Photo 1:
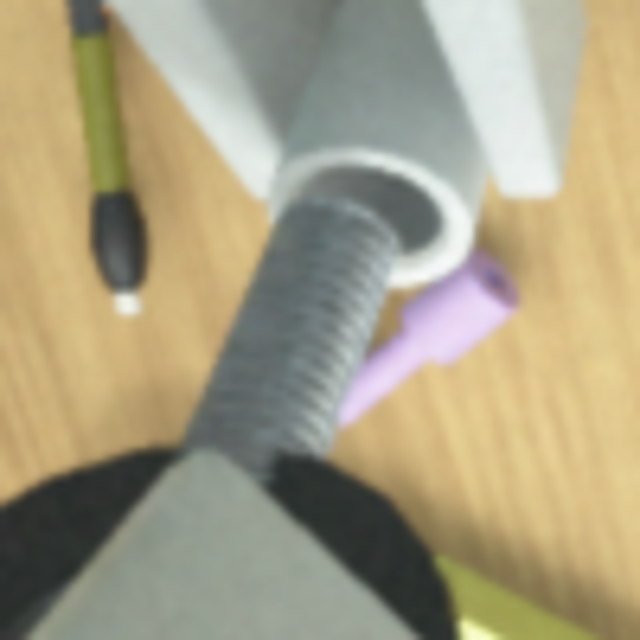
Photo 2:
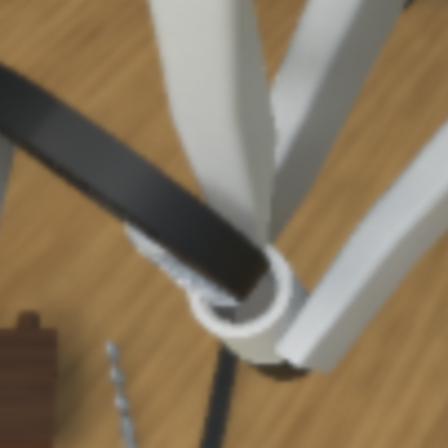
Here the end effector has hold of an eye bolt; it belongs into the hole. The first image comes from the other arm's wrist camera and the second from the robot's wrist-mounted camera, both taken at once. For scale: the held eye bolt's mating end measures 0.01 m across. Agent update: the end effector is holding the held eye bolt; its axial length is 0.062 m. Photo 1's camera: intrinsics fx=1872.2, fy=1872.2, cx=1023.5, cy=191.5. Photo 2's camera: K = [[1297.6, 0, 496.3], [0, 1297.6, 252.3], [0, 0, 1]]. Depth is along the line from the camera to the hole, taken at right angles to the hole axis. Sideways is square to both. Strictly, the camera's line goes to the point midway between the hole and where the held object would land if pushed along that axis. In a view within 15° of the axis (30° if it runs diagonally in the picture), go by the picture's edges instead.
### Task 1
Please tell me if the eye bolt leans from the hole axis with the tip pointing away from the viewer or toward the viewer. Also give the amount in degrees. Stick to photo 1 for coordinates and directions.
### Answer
4° toward
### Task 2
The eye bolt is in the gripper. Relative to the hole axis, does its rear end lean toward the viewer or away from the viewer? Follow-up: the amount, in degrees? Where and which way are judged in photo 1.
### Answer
4° away
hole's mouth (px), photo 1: (370, 219)
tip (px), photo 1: (340, 234)
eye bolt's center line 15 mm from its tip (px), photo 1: (278, 389)
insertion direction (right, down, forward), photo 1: [0.00, -0.72, 0.69]
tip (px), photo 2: (228, 276)
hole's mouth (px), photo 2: (239, 286)
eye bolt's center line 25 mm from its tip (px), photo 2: (169, 227)
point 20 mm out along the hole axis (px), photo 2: (206, 250)
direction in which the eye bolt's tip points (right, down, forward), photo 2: [0.12, 0.28, 0.95]
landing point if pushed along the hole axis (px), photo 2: (230, 279)
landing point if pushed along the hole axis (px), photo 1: (345, 218)
